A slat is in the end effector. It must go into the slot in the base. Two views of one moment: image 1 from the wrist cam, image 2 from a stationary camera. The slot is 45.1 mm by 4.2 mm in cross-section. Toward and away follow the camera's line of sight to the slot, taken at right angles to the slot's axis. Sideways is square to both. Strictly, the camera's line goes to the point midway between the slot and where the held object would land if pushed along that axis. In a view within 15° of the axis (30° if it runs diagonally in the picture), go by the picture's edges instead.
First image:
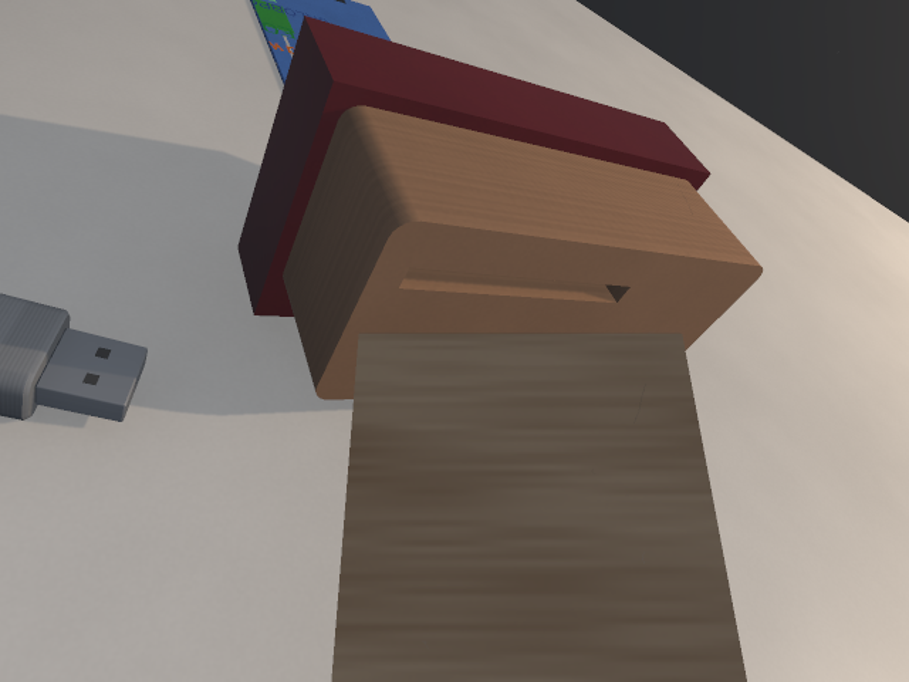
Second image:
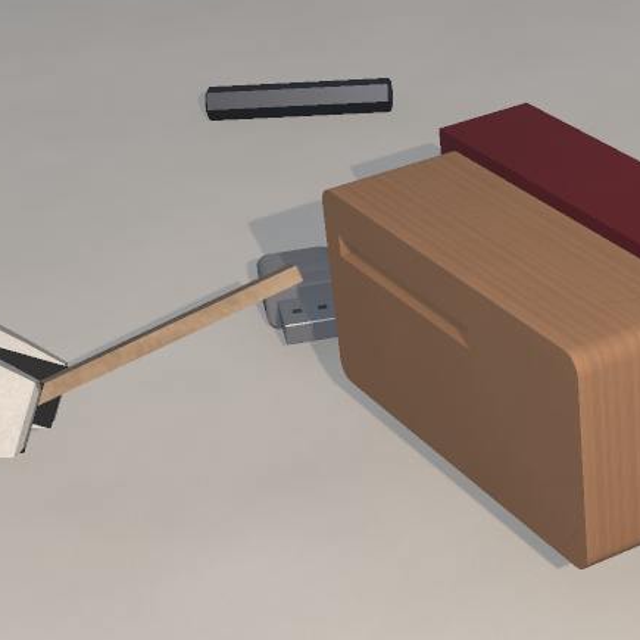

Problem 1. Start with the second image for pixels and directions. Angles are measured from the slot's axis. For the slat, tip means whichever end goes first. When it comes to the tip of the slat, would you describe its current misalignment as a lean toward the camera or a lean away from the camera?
Toward

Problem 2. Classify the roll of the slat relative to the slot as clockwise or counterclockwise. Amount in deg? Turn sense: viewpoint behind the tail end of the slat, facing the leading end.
Counterclockwise, 28°

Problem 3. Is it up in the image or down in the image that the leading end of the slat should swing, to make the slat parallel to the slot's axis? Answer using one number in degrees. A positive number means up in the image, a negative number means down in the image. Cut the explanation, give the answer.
-7

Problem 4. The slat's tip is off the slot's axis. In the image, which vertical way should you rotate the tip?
Down

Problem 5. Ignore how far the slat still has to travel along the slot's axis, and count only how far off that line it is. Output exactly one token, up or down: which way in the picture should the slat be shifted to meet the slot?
down

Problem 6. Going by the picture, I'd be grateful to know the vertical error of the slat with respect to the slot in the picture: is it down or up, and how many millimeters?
Up, 8.6 mm

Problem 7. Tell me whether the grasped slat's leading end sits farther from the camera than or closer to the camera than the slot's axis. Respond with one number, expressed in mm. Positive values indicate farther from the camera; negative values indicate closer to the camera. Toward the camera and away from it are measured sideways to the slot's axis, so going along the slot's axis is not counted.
+7.9

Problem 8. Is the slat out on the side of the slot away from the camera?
Yes
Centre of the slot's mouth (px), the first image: (526, 287)
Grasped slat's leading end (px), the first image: (519, 337)
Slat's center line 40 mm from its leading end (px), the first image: (536, 661)
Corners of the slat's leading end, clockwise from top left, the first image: (358, 332), (681, 332), (675, 342), (361, 342)
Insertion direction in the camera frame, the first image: [-0.34, -0.76, 0.55]
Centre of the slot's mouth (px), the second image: (400, 289)
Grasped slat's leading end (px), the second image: (296, 271)
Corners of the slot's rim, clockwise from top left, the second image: (338, 235), (467, 326), (469, 349), (340, 256)
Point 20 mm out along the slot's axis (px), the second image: (298, 323)
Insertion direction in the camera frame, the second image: [0.85, -0.30, 0.43]
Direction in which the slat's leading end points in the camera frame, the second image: [0.90, -0.43, 0.08]
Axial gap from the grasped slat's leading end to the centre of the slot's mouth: 14.2 mm
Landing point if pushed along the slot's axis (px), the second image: (368, 248)
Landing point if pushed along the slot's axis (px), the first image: (481, 265)

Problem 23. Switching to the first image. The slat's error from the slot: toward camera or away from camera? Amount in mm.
Toward camera, 10.8 mm.

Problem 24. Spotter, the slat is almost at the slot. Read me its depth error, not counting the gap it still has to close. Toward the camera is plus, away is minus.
+10.8 mm

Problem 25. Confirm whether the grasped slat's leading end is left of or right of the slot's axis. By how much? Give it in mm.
Left, 4.5 mm

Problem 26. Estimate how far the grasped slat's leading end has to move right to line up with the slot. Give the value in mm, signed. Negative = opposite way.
+4.5
